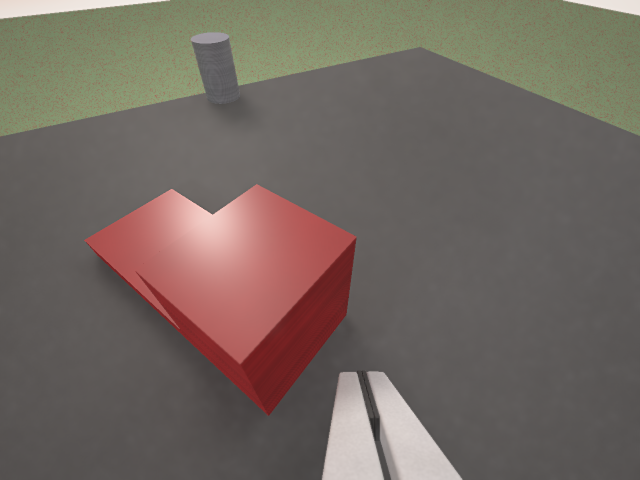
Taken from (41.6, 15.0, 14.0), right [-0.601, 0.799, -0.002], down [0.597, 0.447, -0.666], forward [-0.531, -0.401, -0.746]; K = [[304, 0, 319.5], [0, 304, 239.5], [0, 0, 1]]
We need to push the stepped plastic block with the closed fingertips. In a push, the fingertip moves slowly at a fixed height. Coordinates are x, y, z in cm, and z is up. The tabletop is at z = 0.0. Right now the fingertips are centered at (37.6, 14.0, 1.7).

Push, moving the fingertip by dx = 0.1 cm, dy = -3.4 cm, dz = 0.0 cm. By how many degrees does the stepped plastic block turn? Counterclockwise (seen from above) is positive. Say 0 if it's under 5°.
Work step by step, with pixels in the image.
The push goes from (361, 379) to (292, 330).
In the image, it goes mostly left.
The center of mass is at (233, 281). Projected to the push's height, it's at (235, 288).
The push's line passes through the center of mass.
Pushing left, through the center of mass, slides it with almost no turn.
Answer: 0
